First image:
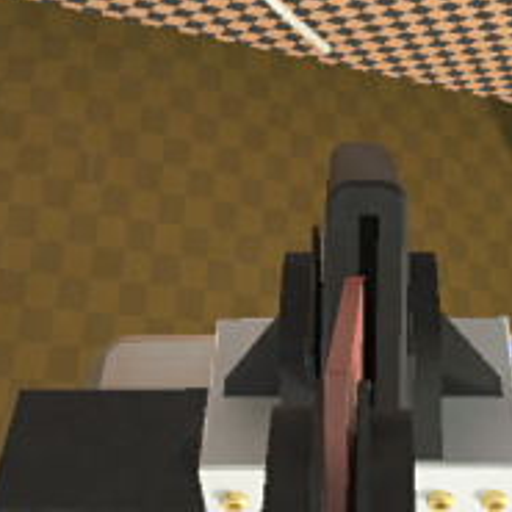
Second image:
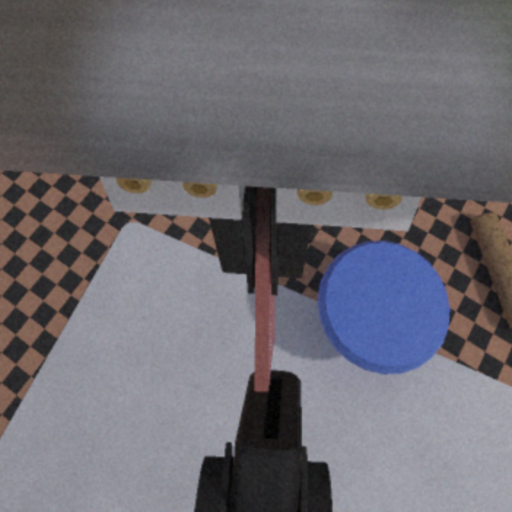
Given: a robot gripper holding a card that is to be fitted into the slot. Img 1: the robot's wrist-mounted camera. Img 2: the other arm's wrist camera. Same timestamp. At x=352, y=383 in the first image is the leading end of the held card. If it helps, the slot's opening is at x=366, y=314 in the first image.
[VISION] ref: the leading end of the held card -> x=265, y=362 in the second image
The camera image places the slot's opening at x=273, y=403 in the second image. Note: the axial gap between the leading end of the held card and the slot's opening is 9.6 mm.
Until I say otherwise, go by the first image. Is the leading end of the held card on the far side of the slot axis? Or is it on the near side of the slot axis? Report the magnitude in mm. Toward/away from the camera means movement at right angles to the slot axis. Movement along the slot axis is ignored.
4.8 mm to the far side
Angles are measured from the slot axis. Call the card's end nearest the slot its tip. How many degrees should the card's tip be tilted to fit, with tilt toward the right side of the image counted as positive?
-3.6°
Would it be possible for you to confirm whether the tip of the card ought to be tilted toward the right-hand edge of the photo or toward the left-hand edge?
It ought to be tilted toward the left-hand edge.
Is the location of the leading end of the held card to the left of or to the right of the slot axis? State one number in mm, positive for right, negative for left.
-2.3
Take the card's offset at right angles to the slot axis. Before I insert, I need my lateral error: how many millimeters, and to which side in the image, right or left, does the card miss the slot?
2.3 mm, left
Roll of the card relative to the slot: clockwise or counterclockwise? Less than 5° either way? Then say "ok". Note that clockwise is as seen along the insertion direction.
ok
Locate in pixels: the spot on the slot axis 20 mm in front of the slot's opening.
x=371, y=370
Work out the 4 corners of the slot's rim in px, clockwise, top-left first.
x=359, y=214, x=378, y=215, x=375, y=416, x=354, y=416
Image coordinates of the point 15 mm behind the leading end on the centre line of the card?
x=344, y=436
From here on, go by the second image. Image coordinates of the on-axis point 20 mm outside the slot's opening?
x=281, y=297
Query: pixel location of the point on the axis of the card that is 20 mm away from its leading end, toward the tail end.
x=266, y=249
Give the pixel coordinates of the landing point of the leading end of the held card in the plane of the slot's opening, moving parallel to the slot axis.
x=261, y=416
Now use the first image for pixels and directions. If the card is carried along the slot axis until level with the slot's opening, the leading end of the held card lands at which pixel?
x=351, y=354
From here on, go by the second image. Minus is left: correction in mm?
2.0 mm
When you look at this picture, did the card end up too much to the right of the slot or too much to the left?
left
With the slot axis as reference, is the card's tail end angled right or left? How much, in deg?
3.6° left
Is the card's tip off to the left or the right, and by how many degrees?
The right, 3.6°
